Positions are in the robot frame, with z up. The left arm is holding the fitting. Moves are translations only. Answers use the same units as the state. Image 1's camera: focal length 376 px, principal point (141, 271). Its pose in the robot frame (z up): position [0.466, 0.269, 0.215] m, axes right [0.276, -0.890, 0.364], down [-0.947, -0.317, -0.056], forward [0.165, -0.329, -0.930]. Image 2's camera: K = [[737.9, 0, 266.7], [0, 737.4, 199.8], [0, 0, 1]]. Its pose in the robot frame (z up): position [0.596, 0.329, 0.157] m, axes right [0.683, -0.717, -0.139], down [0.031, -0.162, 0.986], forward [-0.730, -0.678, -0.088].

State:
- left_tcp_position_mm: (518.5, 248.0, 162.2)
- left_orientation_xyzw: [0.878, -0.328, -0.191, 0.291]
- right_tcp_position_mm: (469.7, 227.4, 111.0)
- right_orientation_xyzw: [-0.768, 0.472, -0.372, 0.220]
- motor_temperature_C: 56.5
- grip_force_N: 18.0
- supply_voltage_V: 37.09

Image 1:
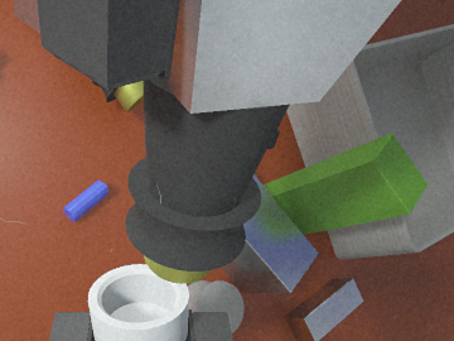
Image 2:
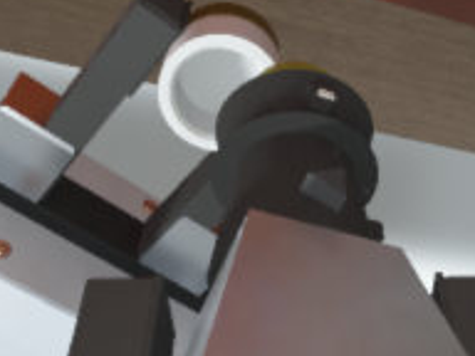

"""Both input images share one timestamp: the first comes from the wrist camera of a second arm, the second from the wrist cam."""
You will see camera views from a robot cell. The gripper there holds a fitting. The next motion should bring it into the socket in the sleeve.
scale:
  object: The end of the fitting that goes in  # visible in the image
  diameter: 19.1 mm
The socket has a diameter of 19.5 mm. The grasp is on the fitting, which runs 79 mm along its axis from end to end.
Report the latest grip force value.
18.0 N
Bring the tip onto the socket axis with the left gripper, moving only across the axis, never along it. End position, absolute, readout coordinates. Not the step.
(508.1, 258.4, 164.9)
